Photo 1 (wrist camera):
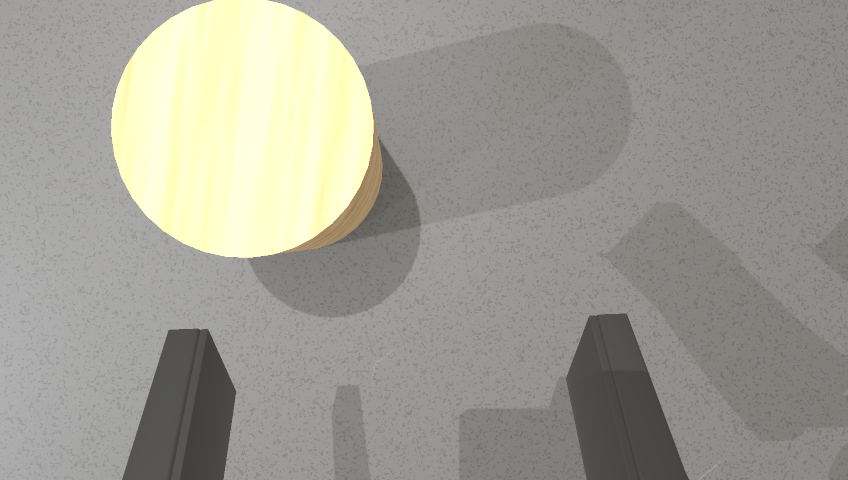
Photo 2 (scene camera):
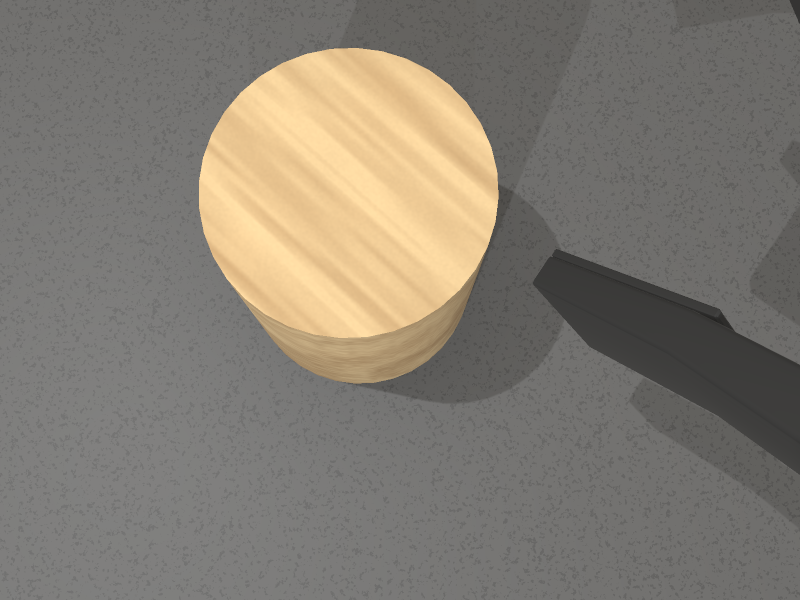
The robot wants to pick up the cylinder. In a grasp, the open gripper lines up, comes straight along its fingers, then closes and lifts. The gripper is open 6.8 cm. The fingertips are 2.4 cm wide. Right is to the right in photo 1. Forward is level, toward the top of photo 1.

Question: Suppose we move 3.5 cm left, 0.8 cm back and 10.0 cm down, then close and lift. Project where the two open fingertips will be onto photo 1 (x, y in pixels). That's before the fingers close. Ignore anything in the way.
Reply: [196, 331] and [396, 324]

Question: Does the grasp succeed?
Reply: No.

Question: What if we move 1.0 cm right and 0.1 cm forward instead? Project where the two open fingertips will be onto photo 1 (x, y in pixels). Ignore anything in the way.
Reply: [275, 354] and [625, 341]

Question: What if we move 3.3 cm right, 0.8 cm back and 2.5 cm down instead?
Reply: [397, 374] and [686, 363]

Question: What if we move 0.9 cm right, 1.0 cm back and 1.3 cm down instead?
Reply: [284, 397] and [603, 384]
